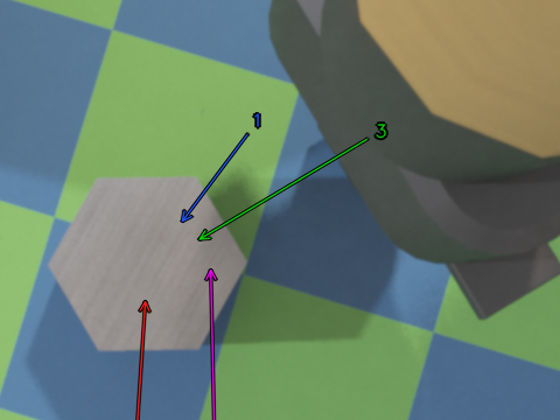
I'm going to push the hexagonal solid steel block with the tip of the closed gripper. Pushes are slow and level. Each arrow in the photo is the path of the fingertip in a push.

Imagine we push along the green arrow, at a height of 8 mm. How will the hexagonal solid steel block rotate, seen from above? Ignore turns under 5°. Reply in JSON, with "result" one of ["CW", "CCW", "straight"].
{"result": "straight"}

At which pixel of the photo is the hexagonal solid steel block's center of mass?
[150, 265]

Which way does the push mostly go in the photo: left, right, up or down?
left

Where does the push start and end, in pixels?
From [367, 139] to [199, 239]
